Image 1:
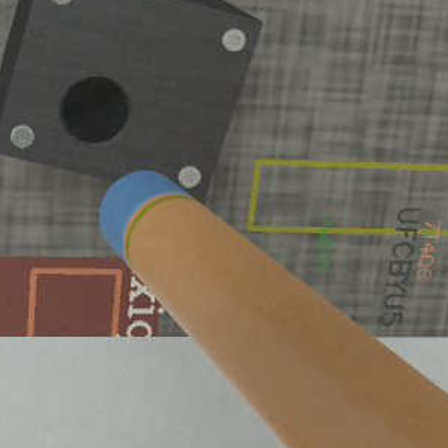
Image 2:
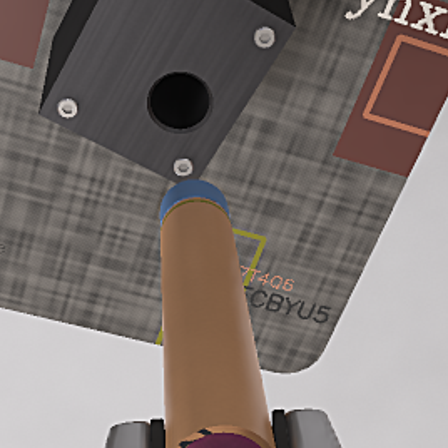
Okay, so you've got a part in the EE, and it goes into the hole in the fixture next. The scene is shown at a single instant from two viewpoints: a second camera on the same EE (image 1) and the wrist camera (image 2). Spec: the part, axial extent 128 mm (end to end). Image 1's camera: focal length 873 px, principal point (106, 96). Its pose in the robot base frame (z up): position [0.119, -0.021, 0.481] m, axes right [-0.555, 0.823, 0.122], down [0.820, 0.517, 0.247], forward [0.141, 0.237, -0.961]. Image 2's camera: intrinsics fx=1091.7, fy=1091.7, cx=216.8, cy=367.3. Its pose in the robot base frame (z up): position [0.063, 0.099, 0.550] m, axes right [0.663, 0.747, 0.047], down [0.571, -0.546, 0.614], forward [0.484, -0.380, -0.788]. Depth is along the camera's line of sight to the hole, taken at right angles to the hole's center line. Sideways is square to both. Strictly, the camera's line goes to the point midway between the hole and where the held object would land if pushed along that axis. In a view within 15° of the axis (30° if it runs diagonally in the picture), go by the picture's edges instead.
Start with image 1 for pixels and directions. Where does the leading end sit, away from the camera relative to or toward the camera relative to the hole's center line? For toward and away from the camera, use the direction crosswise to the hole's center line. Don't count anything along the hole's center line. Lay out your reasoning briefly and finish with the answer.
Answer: Image 1: leading end at (138, 211), hole at (95, 112)
Image 2: leading end at (194, 211), hole at (180, 103)
Let g be the gap along the axis, d the offset away from image 1's camera, and s the offset to the right in image 1
s ≈ 0.3 mm
In image 1 it looks 17.4 mm out along the axis: 0.29 g + 0.96 d = 17.4
In image 2 it looks 21.9 mm out along the axis: 0.41 g - 0.09 d - 0.91 s = 21.9
Solving: g = 54.4 mm, d = 1.7 mm
=> Away

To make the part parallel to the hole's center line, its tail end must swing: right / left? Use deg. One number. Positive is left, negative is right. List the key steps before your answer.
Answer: Leading end at (138, 211)
50 mm back along its center line: (295, 358)
If it were straight, that would be at (212, 386)
The difference has a component of 87.8 px right
At about 9.27 px/mm, that's 87.8 / 9.27 = 9.5 mm
Its tail end leans asin(9.5 / 50) = 11° that way, so its leading end points left
=> 11
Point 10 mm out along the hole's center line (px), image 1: (101, 125)
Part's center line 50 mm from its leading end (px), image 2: (204, 307)
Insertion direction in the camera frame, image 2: [-0.05, -0.61, 0.79]
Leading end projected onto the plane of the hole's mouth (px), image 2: (187, 101)
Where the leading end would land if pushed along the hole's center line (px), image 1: (100, 119)
